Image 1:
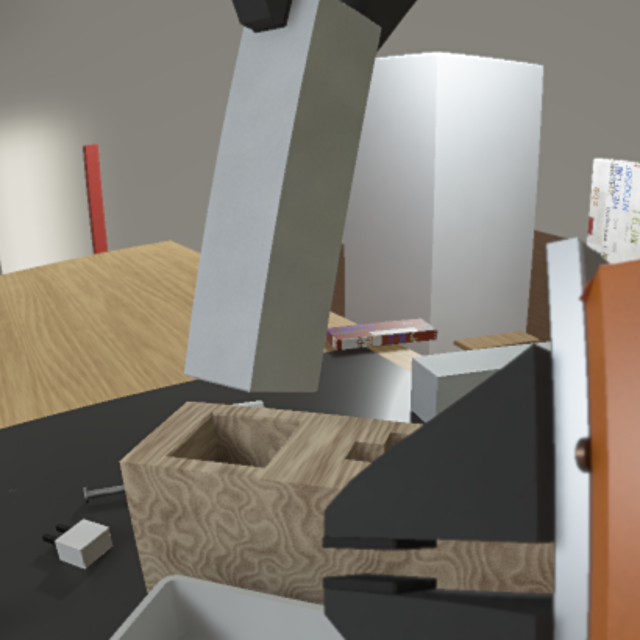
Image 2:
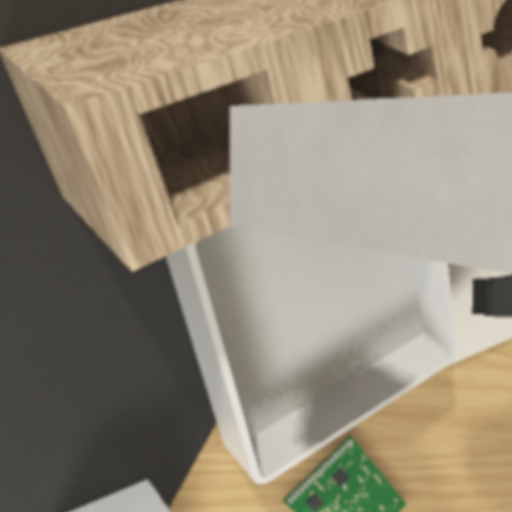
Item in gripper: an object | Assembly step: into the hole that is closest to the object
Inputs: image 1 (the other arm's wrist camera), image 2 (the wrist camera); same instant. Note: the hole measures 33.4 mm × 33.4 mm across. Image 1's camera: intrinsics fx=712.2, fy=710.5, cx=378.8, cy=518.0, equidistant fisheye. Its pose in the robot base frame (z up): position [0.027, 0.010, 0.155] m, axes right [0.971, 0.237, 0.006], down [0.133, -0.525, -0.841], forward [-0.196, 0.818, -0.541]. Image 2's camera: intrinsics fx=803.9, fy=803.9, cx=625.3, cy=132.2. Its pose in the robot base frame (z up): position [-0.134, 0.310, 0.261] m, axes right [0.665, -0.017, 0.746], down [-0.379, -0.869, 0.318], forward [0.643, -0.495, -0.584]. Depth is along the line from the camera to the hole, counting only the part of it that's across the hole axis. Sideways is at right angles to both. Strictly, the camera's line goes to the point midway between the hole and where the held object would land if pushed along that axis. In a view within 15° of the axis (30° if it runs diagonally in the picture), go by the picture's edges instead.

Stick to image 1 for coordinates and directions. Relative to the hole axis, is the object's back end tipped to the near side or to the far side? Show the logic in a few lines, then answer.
If it were straight, the object would be seen about 69° from end-on
It's seen about 83° from end-on
Its back end leans 83 - 69 = 14° to the far side, so its tip points to the near side
Final answer: Far side
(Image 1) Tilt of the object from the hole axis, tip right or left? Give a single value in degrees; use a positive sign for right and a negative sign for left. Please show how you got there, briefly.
Tip at (250, 383)
50 mm back along its center line: (274, 225)
If it were straight, that would be at (240, 225)
The difference has a component of 36.1 px right
At about 3.38 px/mm, that's 36.1 / 3.38 = 10.7 mm
Its back end leans asin(10.7 / 50) = 12° that way, so its tip points left
Final answer: -12
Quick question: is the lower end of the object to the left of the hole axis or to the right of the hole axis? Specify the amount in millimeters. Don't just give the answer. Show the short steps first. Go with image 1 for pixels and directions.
Tip at (250, 383), hole at (236, 437)
Gap along the axis ≈ 20.1 mm
Pushed straight in, it lands at (255, 441)
Its miss has a component of 18.5 px right
Scale that way ≈ 3.06 px/mm
Offset = 18.5 / 3.06 = 6.0 mm
Final answer: 6.0 mm right
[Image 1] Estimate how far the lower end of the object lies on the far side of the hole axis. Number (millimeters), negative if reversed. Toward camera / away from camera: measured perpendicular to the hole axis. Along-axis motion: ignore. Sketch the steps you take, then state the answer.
Image 1: tip at (250, 383), hole at (236, 437)
Image 2: tip at (287, 164), hole at (224, 146)
Let g be the gap along the axis, d the offset away from image 1's camera, and s the offset to the right in image 1
s ≈ 6.1 mm
In image 1 it looks 16.3 mm out along the axis: 0.9 g + 0.43 d - 0.01 s = 16.3
In image 2 it looks 14.5 mm out along the axis: 0.52 g - 0.85 d + 0.09 s = 14.5
Solving: g = 20.1 mm, d = -4.1 mm
Final answer: -4.1
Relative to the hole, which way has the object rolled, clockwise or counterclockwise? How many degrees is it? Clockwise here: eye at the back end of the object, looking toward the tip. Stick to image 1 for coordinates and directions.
23° clockwise
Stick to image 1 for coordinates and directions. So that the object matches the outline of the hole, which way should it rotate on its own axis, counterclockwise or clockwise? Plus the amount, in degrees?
23° counterclockwise
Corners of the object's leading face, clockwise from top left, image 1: (186, 376), (251, 376), (314, 392), (249, 392)
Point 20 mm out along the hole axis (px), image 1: (231, 381)
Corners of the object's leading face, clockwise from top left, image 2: (231, 108), (337, 111), (337, 214), (231, 223)
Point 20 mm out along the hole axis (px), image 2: (259, 172)
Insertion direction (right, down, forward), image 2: [-0.75, -0.32, 0.58]
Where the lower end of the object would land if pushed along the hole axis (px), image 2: (251, 139)
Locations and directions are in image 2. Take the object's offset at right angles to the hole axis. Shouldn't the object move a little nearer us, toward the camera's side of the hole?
Yes
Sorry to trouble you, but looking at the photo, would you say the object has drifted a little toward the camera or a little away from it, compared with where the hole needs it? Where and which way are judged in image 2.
away
